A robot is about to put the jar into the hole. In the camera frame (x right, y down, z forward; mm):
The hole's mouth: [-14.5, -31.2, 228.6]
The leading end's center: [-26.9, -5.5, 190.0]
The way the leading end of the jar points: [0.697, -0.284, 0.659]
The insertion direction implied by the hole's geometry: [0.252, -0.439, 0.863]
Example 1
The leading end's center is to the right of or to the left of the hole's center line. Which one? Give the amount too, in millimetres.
0 mm
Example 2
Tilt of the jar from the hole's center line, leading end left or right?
right
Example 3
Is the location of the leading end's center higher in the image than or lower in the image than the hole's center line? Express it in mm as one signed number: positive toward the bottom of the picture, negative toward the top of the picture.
+5
